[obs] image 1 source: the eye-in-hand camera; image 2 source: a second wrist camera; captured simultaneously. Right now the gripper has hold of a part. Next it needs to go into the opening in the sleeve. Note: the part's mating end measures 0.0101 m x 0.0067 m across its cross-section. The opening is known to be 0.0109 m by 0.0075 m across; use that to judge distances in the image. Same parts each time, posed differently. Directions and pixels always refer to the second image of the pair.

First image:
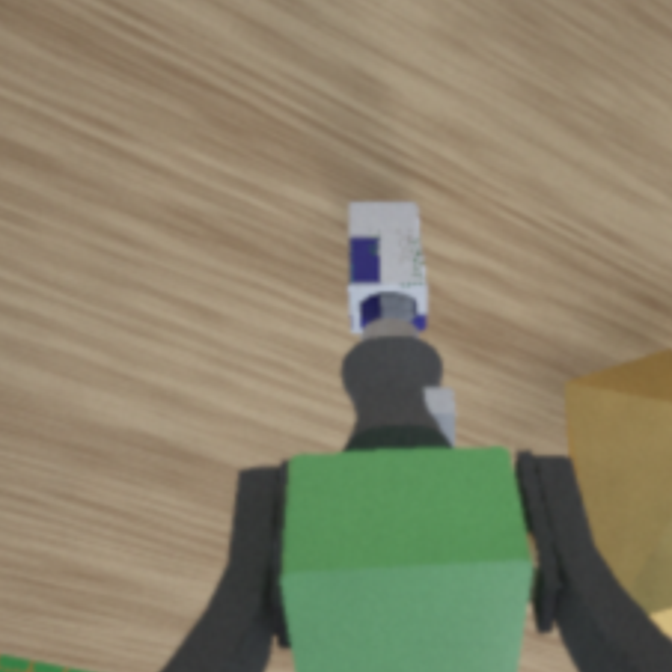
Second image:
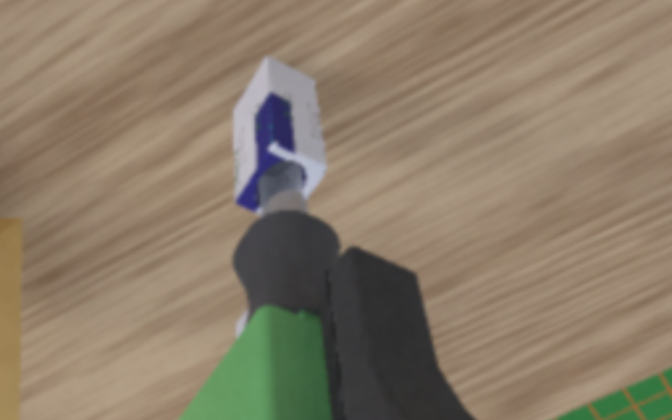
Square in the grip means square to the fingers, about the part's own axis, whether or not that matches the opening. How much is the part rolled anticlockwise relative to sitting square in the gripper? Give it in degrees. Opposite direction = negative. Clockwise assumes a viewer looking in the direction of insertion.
0.0
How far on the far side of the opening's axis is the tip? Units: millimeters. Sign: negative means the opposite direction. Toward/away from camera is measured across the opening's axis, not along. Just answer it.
0
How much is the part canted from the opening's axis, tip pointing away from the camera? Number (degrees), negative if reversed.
0.0
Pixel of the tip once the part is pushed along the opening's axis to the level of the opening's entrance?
(281, 186)
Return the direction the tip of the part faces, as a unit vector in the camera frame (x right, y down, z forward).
[-0.10, -0.67, 0.74]
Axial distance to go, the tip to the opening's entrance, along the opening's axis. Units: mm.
7 mm

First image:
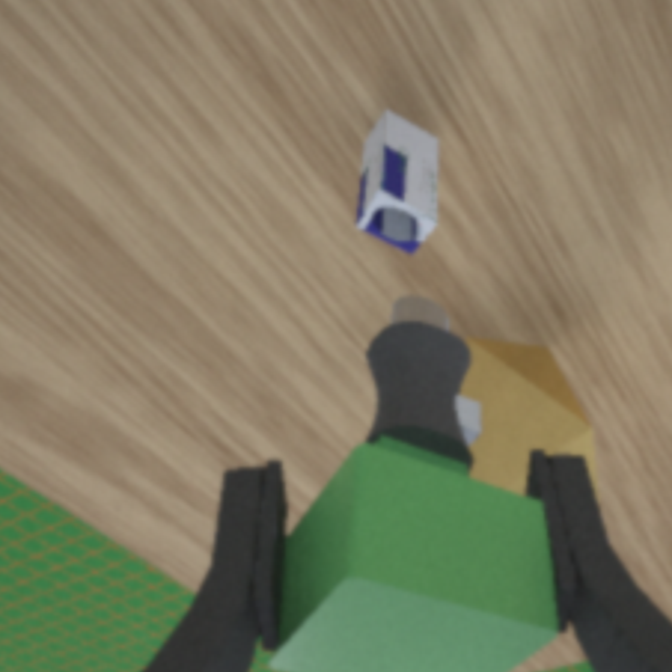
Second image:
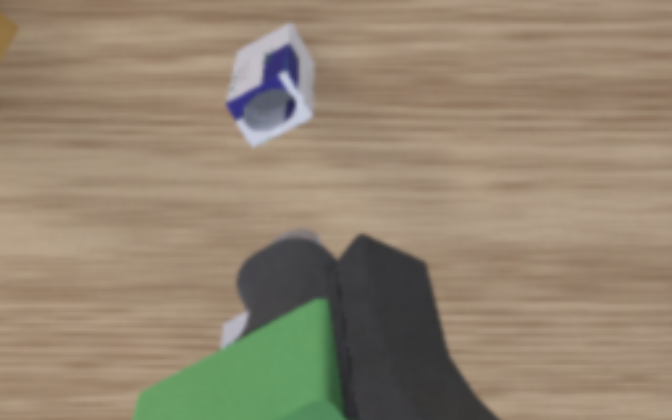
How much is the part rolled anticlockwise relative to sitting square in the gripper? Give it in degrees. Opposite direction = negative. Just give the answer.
-26.6
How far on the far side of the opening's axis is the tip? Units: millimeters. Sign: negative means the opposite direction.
9
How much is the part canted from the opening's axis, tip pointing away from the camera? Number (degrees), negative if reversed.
0.0
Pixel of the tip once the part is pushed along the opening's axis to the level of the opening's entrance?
(297, 157)
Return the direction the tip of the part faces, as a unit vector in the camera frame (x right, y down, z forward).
[-0.03, -0.56, 0.83]
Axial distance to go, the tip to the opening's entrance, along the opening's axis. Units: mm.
36 mm
